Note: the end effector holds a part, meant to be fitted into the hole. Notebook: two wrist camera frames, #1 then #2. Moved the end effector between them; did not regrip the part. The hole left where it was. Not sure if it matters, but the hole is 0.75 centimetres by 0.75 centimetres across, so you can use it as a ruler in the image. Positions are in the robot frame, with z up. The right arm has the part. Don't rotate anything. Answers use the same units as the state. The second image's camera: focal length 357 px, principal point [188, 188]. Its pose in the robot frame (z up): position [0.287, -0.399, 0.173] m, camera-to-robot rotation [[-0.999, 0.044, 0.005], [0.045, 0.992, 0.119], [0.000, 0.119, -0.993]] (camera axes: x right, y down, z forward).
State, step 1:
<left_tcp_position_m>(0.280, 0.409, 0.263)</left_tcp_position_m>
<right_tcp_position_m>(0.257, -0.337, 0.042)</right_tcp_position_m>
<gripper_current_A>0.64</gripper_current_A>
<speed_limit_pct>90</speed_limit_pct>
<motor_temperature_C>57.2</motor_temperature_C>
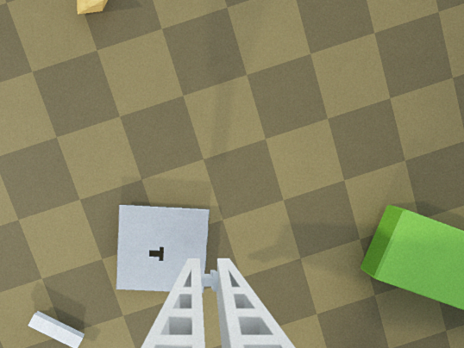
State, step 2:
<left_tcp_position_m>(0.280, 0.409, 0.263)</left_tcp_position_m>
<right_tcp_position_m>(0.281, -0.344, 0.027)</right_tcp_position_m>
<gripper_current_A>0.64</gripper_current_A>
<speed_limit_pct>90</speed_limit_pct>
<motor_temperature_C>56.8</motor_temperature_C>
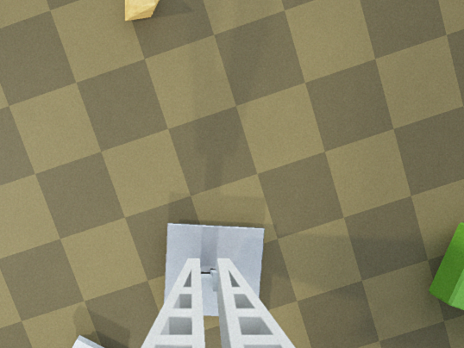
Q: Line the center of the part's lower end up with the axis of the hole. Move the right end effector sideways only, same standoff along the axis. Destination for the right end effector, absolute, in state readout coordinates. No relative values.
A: (0.281, -0.344, 0.027)
